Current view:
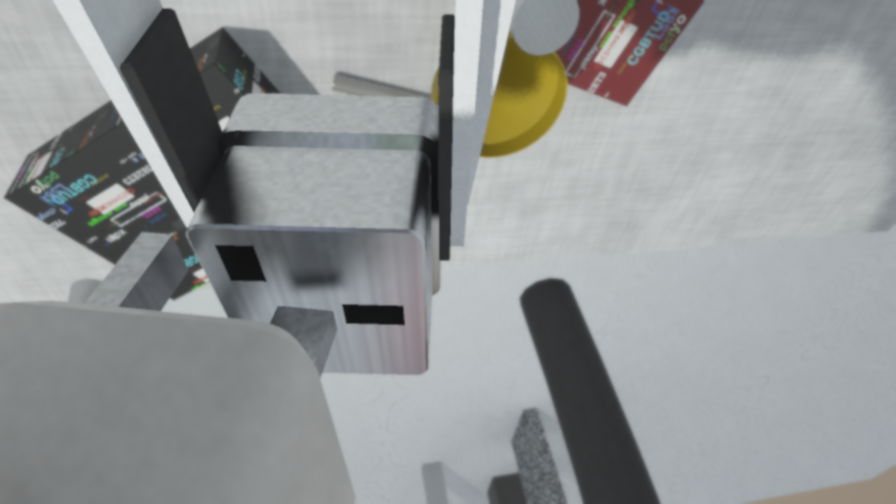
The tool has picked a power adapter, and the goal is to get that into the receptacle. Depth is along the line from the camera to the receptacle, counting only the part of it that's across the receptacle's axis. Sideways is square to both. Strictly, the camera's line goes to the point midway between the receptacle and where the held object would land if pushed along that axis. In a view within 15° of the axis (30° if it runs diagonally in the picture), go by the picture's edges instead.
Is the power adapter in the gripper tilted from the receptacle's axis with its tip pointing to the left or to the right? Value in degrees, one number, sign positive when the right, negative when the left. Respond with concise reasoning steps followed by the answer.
Tip at (258, 310)
20 mm back along its center line: (193, 441)
If it were straight, that would be at (214, 447)
The difference has a component of 21.5 px to the left
At about 9.03 px/mm, that's 21.5 / 9.03 = 2.4 mm
Its rear end leans asin(2.4 / 20) = 7° that way, so its tip points to the right
Final answer: 7
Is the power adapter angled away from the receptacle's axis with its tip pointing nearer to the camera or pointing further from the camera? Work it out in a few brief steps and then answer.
If it were straight, the power adapter would be seen about 57° from end-on
It's seen about 56° from end-on
Its rear end leans 57 - 56 = 1° nearer to the camera, so its tip points further from the camera
Final answer: Further
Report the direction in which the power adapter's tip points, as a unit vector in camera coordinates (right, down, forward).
[0.12, -0.69, 0.72]
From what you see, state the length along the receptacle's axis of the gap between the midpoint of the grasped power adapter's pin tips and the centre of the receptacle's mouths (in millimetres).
2.1 mm
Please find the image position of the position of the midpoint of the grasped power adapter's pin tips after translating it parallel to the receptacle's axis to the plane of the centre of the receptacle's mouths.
(262, 298)
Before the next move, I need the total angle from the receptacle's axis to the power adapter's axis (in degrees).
7°
